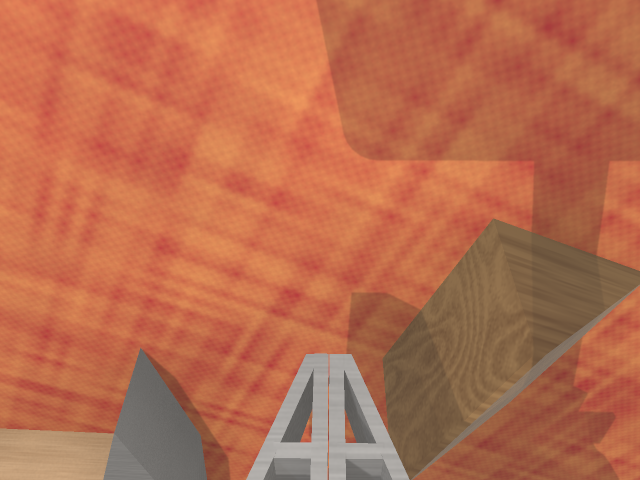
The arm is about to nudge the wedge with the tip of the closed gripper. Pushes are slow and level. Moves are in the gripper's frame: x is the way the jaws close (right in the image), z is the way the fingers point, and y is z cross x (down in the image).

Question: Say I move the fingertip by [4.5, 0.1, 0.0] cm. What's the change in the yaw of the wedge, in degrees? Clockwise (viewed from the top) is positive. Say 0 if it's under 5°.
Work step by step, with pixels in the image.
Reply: The push goes from [328, 370] to [544, 376].
In the image, it goes mostly right.
The center of mass is at [492, 352]. Projected to the push's height, it's at [509, 420].
The push's line passes above the center of mass.
Pushing right, above the center of mass, turns it clockwise.
Answer: 33

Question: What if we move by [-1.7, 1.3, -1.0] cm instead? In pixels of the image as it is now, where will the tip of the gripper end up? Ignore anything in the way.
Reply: [246, 444]

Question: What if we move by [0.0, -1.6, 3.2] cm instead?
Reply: [329, 212]

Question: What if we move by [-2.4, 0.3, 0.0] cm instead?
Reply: [216, 378]
